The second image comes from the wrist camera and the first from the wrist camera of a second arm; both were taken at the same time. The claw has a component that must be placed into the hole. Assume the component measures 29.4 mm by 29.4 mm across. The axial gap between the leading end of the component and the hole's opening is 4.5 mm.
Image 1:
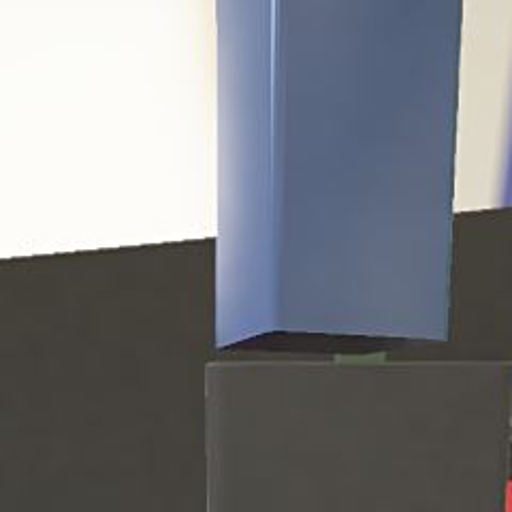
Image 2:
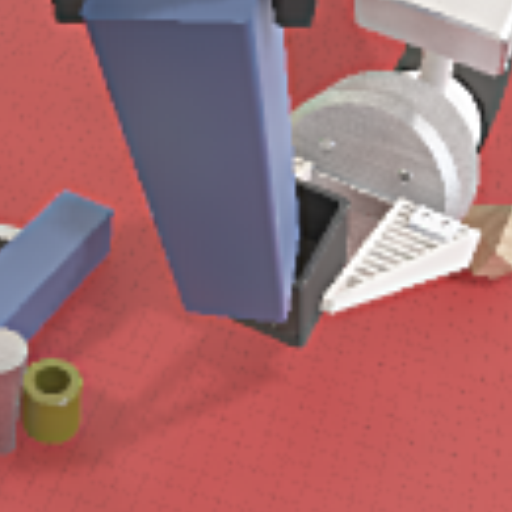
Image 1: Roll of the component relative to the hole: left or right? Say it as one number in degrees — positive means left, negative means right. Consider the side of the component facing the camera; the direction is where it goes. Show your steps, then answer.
Across its leading end, its midline runs from [239, 341] to [401, 348]
Matched to the hole, that would run from [235, 344] to [412, 345]
So it's rolled about 19° right
Answer: -19
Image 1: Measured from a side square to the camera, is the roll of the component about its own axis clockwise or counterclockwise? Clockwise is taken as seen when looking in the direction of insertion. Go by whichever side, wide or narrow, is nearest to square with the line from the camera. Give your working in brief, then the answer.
Across its leading end, its midline runs from [239, 341] to [401, 348]
Square to the camera, that would run from [235, 345] to [413, 345]
So it's rolled about 25° counterclockwise
Answer: Counterclockwise
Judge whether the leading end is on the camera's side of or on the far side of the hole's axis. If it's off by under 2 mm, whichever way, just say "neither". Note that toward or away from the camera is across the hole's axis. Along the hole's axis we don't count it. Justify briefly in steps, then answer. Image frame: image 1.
Image 1: leading end at [323, 345], hole at [343, 367]
Image 2: leading end at [241, 270], hole at [274, 221]
Let g be the gap along the axis, d the offset away from image 1's camera, and s the offset to the right in image 1
s ≈ -2.9 mm
In image 1 it looks 3.7 mm out along the axis: 1.0 g - 0.04 d = 3.7
In image 2 it looks -13.3 mm out along the axis: 0.53 g - 0.68 d + 0.5 s = -13.3
Solving: g = 4.5 mm, d = 21.0 mm
Answer: Far side
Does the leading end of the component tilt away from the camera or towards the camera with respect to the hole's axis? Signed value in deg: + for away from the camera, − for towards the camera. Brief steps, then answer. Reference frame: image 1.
Leading end at [323, 345]
30 mm back along its center line: [328, 151]
If it were straight, that would be at [326, 148]
The difference has a component of 2.1 px away from the camera
At about 2.26 px/mm, that's 2.1 / 2.26 = 0.9 mm
Its rear end leans asin(0.9 / 30) = 2° that way, so its leading end points towards the camera
Answer: -2
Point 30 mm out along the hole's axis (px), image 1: [347, 127]
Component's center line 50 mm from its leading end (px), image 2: [222, 172]
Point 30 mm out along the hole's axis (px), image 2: [269, 163]
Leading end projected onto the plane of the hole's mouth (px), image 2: [243, 278]
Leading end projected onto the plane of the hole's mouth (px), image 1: [323, 372]
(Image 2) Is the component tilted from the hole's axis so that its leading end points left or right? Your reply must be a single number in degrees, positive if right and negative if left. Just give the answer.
1
